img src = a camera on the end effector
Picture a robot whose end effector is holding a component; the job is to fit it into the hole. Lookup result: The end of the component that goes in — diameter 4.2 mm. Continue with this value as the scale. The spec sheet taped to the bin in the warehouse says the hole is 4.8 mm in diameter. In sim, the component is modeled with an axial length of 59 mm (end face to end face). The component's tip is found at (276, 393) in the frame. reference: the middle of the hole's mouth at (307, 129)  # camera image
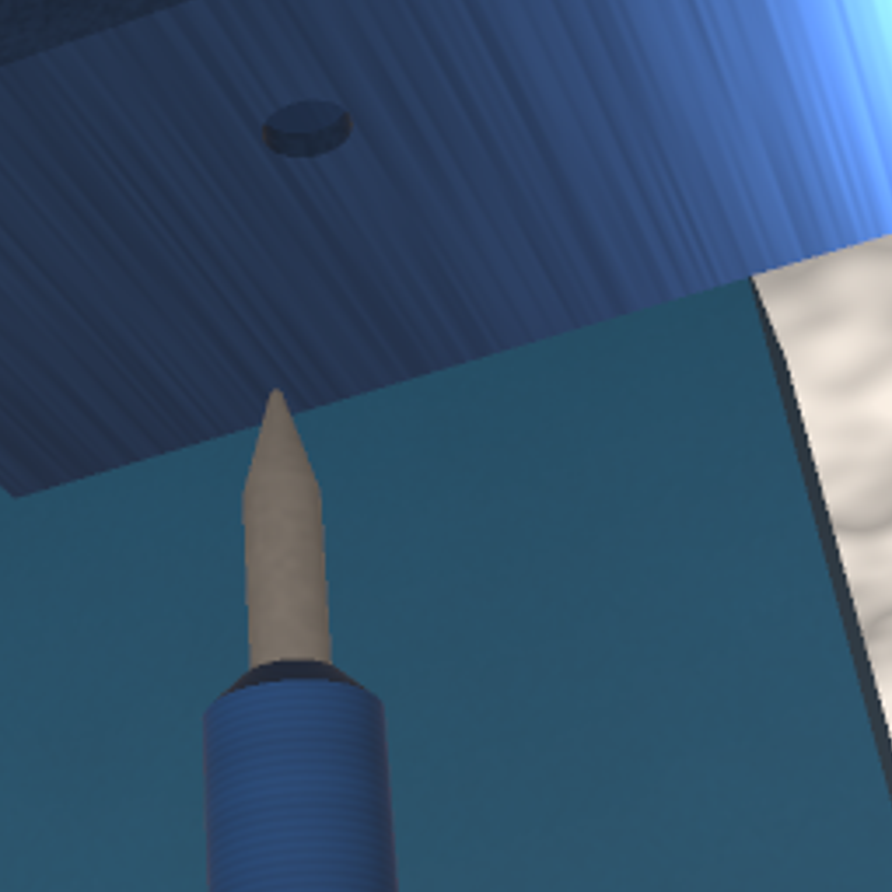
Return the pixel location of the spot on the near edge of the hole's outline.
(304, 100)
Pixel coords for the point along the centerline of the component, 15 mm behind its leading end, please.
(289, 642)
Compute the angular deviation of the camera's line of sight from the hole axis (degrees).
52
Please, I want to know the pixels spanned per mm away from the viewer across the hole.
11.8
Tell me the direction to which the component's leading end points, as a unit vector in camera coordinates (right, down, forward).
[-0.06, -0.85, 0.53]
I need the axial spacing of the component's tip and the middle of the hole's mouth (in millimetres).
8
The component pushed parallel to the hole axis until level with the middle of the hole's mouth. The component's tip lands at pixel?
(261, 279)
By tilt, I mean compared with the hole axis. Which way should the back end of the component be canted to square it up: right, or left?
It should be canted right.
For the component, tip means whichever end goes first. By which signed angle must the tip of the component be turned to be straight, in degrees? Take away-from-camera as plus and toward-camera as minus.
+2°
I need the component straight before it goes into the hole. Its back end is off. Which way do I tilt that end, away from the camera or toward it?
Toward the camera.
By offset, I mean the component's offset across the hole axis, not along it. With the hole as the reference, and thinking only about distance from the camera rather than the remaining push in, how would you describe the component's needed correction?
Closer to the camera
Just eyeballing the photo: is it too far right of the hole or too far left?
It's too far left.
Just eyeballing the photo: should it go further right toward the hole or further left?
It should go further right.
